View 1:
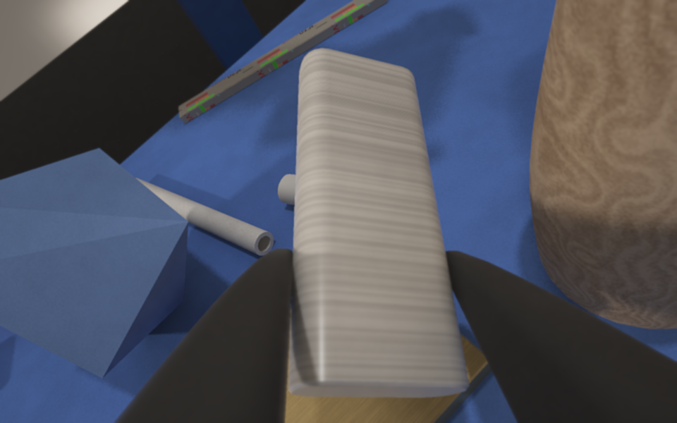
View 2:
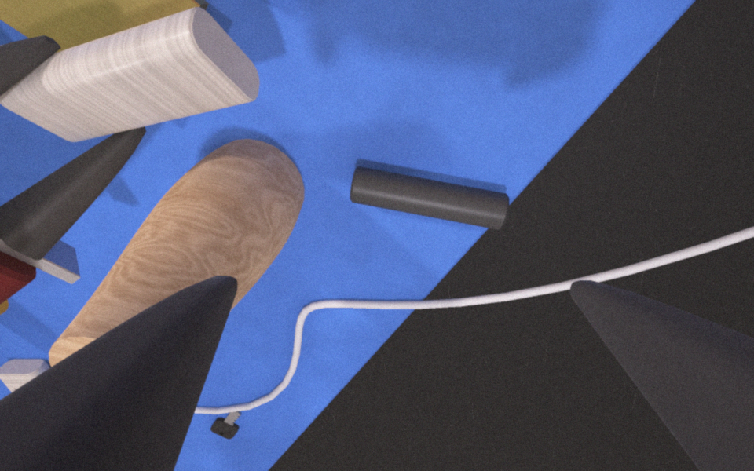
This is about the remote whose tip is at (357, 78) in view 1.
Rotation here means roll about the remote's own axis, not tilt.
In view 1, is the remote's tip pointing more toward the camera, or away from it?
Away
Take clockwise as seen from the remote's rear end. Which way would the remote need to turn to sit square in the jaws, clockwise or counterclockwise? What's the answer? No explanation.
Counterclockwise
